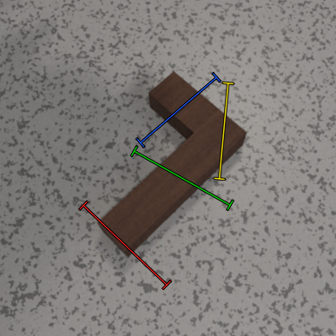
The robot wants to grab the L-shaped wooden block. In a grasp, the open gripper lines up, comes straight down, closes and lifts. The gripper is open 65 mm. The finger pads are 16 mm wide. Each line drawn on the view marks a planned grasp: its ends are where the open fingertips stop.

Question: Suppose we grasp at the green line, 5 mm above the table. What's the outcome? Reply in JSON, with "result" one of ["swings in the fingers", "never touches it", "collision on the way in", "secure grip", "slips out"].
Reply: {"result": "secure grip"}
